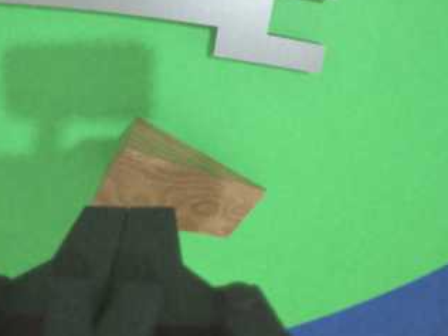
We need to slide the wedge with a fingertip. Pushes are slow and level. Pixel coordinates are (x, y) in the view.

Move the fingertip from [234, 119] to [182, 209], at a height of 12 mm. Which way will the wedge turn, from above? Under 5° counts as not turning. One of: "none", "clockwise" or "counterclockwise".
clockwise
